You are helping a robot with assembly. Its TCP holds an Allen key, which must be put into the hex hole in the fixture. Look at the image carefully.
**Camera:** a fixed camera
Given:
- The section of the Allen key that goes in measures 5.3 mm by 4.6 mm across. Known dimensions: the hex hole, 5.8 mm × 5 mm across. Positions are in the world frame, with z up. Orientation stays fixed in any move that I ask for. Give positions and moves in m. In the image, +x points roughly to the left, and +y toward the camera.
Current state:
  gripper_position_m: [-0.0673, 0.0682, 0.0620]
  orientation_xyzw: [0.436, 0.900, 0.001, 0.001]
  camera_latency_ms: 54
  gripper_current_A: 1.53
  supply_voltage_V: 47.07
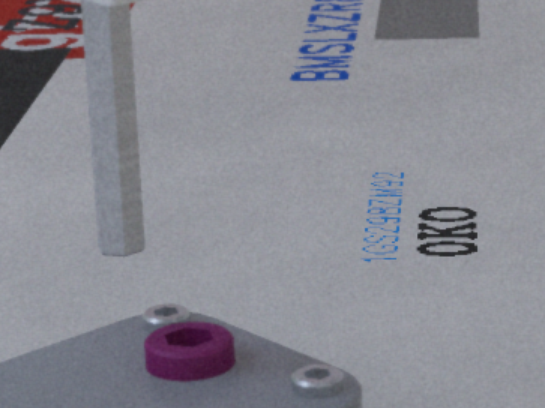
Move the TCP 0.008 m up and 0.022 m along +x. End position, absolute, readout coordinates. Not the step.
[-0.0453, 0.0682, 0.0700]
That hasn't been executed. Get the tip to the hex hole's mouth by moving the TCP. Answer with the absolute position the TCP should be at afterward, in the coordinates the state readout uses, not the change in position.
[-0.0736, 0.0635, 0.0498]
